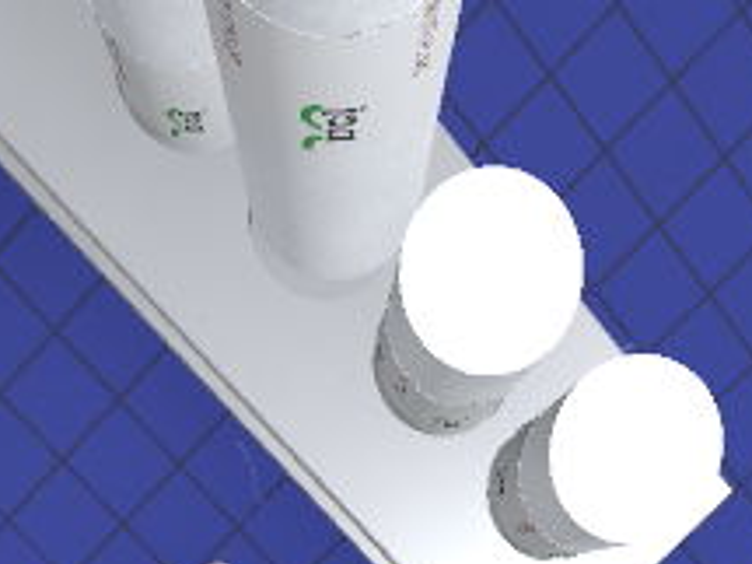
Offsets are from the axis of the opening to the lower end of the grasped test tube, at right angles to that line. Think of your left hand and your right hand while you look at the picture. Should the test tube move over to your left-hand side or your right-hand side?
It should move over to the left-hand side.

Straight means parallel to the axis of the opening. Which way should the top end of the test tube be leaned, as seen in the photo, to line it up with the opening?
Right

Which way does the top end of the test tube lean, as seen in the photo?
Left

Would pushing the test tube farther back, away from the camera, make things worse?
No
